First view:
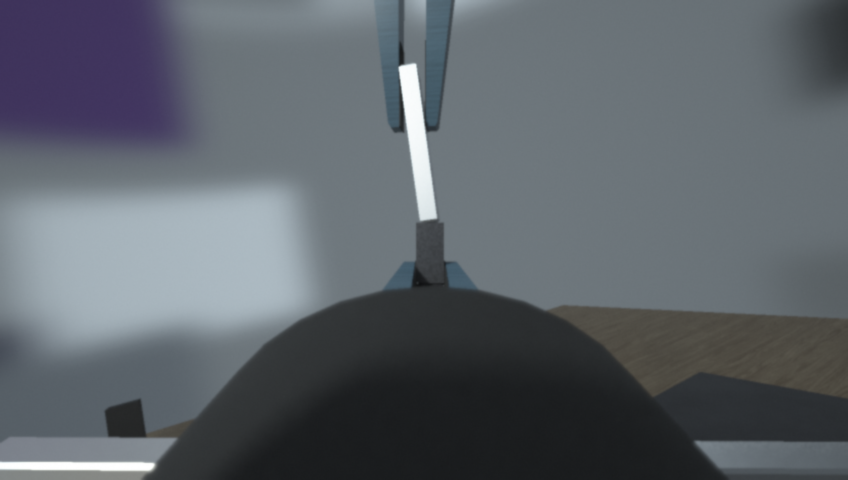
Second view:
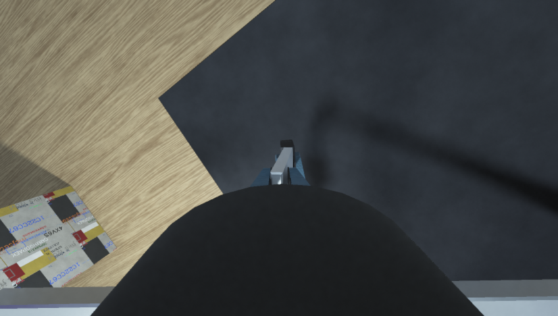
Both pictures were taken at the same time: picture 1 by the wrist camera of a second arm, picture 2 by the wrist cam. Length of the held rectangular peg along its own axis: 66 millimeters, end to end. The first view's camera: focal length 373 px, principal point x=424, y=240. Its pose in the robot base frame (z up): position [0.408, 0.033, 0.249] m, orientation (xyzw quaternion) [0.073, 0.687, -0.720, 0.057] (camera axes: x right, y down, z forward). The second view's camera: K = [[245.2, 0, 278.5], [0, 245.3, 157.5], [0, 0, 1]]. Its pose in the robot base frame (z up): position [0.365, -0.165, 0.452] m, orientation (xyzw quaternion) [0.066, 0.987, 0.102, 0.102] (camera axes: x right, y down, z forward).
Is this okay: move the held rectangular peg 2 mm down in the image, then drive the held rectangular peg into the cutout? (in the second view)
No. Swing the held rectangular peg's back end 8° right, pivoting on its tip. Turn it 4° counterclockwise, as seen from its back end. Then make that move, and guide it straight in.
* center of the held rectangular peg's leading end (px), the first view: x=430, y=222
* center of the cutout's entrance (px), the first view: x=430, y=223
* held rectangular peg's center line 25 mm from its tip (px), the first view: x=422, y=165
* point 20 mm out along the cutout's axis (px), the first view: x=430, y=176
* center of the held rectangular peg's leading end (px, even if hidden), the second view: x=288, y=157
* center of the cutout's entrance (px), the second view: x=288, y=159
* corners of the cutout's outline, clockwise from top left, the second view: x=282, y=148, x=293, y=148, x=294, y=170, x=284, y=171
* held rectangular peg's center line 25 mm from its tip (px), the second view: x=284, y=166
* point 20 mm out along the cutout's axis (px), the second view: x=289, y=166
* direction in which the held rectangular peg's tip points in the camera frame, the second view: [0.14, -0.25, 0.96]
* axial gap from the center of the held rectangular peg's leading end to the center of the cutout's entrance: 1 mm
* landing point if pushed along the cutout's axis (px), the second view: x=288, y=157
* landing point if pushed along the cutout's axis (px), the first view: x=430, y=224
